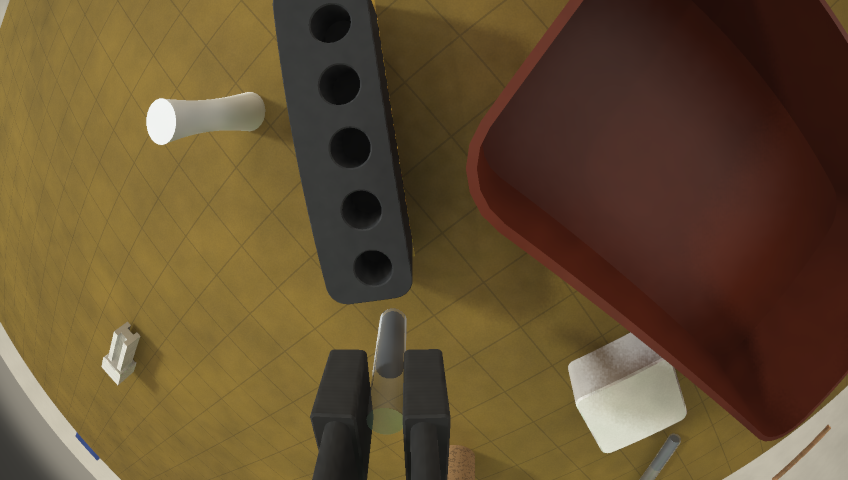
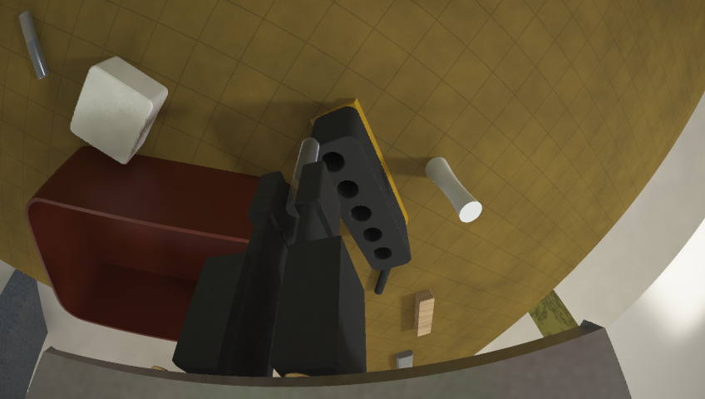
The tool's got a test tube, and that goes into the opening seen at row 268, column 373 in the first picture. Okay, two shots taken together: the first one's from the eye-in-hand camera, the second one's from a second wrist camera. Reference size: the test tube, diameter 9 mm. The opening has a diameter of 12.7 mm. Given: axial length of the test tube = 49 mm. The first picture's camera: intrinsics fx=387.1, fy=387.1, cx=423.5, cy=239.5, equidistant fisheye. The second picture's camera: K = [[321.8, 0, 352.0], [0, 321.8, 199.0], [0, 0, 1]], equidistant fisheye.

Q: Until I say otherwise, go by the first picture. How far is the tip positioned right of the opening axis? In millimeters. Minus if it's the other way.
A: +9.2

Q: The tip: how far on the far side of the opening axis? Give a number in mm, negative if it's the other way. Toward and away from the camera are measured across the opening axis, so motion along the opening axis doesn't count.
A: +14.9

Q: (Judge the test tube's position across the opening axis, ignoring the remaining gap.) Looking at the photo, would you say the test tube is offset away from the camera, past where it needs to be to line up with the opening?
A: Yes

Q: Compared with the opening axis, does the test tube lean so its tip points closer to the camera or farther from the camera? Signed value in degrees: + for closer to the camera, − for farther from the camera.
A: 0
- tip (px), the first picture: [393, 318]
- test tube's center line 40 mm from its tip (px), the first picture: [387, 397]
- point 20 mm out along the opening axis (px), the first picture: [366, 295]
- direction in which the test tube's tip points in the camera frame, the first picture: [-0.03, -0.31, 0.95]
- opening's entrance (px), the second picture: [332, 162]
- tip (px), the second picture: [310, 144]
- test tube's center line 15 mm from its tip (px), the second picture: [307, 160]
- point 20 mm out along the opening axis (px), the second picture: [330, 184]
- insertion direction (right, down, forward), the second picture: [0.00, -0.64, 0.77]
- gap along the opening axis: 5.2 mm
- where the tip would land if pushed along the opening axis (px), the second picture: [311, 139]
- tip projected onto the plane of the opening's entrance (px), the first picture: [393, 311]
